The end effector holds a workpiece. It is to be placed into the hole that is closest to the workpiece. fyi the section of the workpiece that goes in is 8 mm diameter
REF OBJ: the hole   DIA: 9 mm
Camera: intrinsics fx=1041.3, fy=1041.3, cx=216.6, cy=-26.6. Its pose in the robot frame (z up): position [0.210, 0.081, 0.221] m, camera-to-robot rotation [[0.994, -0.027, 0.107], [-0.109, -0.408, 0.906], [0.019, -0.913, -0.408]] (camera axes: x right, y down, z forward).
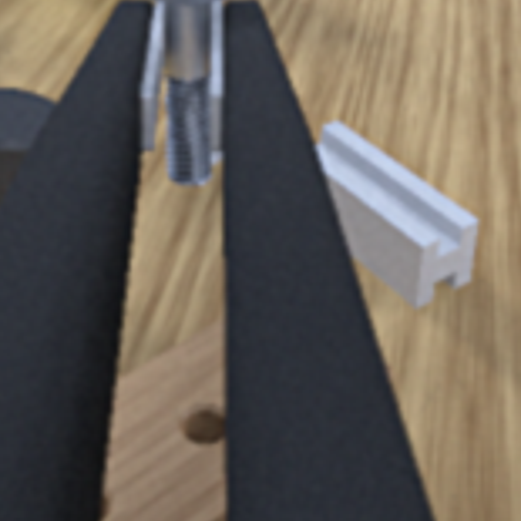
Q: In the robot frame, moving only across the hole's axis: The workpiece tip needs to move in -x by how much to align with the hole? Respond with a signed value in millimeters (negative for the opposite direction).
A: -4.0
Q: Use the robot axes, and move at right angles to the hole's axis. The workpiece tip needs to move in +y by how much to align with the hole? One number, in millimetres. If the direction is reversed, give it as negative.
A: 3.6
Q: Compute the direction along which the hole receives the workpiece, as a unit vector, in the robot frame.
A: [0.00, 0.00, -1.00]
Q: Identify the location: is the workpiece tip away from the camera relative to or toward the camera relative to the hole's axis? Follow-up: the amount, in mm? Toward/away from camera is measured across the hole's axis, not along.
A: 4.0 mm toward
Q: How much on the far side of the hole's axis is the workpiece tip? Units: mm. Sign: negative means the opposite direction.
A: -4.0
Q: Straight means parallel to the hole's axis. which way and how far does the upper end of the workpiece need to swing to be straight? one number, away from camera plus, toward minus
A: -6°
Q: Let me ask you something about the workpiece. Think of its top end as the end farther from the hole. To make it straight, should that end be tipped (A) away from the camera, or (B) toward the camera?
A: B
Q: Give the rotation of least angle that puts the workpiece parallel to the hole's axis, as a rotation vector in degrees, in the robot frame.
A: [6, 0, 0]
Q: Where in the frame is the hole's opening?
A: (205, 424)
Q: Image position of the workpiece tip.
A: (189, 176)
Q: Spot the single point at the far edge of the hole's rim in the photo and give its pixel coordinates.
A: (205, 406)
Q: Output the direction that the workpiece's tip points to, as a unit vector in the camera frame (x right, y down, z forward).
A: [0.00, 0.95, 0.31]
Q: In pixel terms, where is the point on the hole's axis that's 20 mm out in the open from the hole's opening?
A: (206, 347)
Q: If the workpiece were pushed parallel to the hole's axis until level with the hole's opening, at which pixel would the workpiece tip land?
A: (187, 440)
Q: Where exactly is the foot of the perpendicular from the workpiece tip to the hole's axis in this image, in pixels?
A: (210, 163)
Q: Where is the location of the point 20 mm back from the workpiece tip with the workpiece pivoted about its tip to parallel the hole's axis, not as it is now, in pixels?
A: (190, 75)
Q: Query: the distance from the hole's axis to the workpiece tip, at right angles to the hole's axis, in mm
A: 5.4
